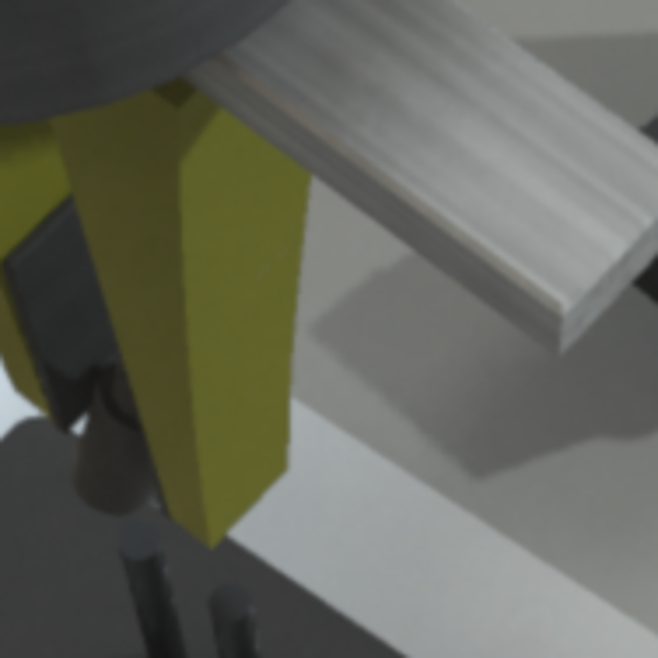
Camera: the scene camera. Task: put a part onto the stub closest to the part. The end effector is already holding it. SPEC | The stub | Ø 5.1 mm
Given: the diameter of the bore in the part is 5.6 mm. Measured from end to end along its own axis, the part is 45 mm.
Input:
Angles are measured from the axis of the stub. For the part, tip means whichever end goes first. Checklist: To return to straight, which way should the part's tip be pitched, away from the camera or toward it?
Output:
The tip should be pitched 12° toward the camera.
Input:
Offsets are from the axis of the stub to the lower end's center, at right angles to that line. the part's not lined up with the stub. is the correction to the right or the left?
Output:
to the right
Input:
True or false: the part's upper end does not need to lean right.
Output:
true
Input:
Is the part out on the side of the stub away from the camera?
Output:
Yes
